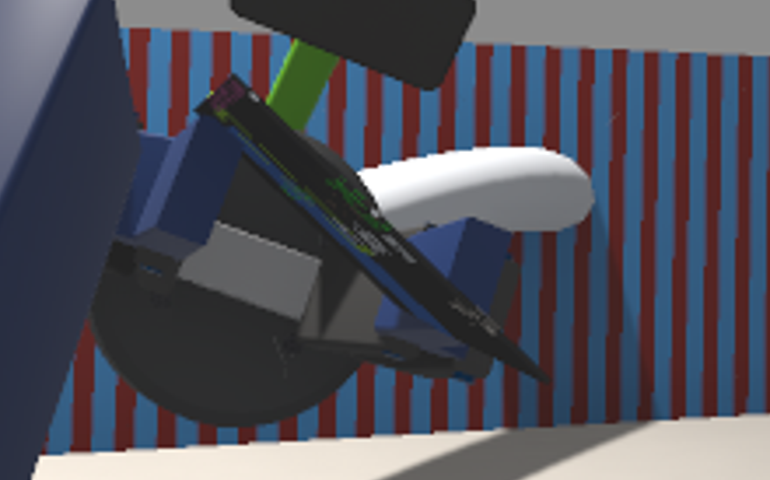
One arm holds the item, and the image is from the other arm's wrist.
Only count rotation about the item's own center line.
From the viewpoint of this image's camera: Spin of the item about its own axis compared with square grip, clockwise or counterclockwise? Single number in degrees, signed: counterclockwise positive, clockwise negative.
-23
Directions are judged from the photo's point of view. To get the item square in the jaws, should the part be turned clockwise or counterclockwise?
Counterclockwise
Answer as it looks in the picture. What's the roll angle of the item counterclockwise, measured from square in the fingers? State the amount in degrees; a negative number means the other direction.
-23
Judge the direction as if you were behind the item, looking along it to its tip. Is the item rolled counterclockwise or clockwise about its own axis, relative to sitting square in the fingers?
Counterclockwise
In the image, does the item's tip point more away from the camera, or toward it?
Toward
